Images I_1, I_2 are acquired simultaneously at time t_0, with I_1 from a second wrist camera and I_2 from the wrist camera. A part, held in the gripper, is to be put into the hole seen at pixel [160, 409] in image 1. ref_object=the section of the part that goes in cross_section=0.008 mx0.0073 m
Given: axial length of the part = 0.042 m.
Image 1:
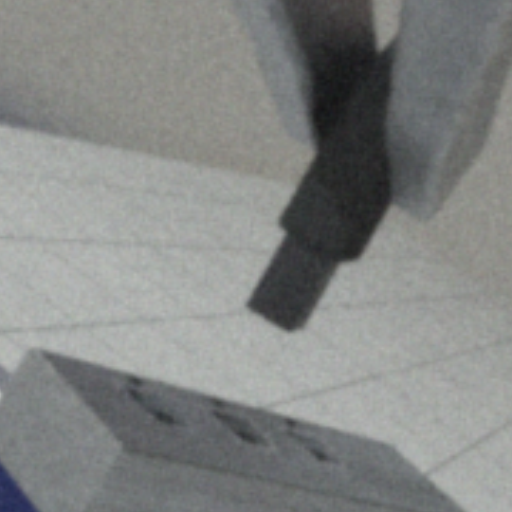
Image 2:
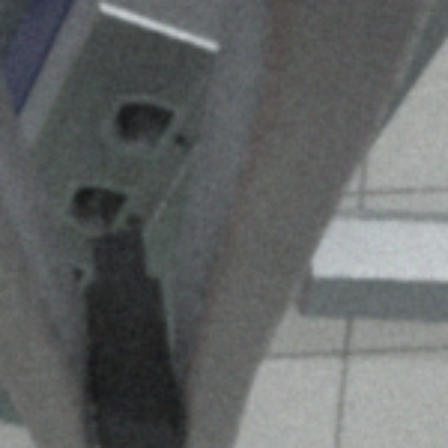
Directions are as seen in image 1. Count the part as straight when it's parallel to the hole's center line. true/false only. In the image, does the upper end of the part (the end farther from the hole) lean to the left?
true
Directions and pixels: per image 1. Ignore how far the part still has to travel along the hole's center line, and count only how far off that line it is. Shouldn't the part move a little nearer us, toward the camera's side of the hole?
Yes
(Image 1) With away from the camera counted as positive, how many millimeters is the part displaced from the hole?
7.7 mm
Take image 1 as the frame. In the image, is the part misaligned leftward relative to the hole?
No
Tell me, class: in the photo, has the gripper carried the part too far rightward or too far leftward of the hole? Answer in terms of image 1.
It has carried it too far rightward.
